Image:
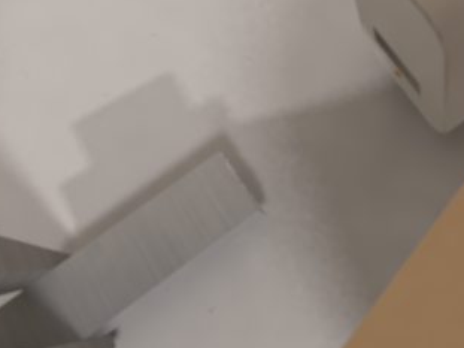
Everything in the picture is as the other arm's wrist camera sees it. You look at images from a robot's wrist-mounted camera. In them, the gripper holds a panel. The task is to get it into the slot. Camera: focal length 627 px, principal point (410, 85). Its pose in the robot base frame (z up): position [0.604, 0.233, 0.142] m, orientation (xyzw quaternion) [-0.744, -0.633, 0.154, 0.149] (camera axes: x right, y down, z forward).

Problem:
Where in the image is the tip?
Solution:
(243, 182)
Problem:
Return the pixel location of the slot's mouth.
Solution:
(396, 61)
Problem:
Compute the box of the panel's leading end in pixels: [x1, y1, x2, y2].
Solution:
[219, 150, 266, 214]
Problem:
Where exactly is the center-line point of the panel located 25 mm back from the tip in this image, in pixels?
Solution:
(144, 254)
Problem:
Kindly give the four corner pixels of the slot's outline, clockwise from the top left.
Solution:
(372, 25), (420, 84), (420, 97), (375, 40)
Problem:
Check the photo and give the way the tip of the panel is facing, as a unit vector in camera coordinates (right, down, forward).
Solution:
[0.79, -0.58, 0.21]
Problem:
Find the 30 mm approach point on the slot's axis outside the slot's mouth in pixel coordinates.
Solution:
(279, 137)
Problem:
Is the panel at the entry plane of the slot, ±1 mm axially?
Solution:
No
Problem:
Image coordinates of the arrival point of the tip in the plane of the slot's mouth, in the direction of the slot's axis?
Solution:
(398, 80)
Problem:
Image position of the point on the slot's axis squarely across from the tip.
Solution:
(229, 170)
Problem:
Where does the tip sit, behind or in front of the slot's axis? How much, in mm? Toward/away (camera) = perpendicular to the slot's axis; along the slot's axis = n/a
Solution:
Behind, 9.7 mm
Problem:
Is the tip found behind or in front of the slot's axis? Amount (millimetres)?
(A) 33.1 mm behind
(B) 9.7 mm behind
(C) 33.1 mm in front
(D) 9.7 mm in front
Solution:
B
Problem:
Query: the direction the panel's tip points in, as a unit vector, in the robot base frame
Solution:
[-0.49, 0.87, 0.02]
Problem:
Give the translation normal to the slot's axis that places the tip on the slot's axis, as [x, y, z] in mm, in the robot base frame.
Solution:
[0.3, 0.1, 10.4]
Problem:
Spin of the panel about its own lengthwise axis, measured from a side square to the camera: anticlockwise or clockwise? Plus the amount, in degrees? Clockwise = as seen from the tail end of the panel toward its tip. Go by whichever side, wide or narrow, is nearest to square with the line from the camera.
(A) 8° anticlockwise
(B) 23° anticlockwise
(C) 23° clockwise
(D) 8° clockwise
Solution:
B
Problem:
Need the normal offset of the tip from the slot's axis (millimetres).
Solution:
10.4 mm
